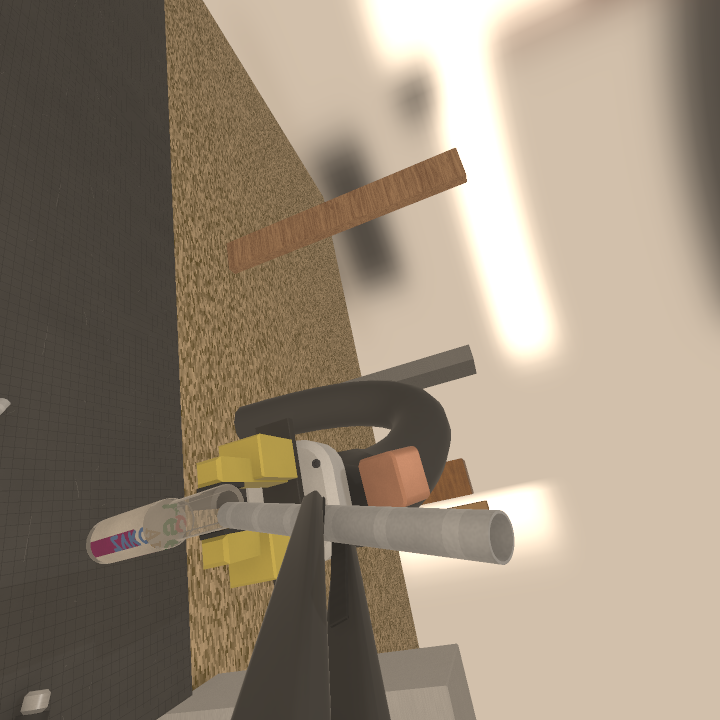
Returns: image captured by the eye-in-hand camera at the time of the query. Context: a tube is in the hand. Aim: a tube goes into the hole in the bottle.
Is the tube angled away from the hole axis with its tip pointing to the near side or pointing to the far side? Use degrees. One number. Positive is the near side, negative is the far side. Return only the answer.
-16.8
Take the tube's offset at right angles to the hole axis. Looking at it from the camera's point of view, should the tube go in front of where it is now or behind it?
behind
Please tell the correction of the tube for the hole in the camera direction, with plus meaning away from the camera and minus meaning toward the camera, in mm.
+2.7 mm
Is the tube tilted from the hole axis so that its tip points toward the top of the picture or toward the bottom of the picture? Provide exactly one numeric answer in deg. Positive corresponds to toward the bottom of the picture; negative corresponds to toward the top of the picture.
-8.4
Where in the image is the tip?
(228, 514)
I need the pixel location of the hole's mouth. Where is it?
(228, 505)
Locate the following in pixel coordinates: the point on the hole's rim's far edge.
(239, 502)
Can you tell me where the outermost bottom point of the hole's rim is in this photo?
(231, 520)
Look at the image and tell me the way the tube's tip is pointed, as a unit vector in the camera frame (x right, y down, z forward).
[-0.67, 0.23, 0.70]
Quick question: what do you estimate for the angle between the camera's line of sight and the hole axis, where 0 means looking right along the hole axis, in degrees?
41.0°
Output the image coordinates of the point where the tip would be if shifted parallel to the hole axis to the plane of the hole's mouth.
(224, 515)
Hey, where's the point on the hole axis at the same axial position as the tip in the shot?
(232, 503)
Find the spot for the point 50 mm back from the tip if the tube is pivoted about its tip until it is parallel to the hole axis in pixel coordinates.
(330, 486)
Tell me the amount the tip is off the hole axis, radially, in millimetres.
4.5 mm
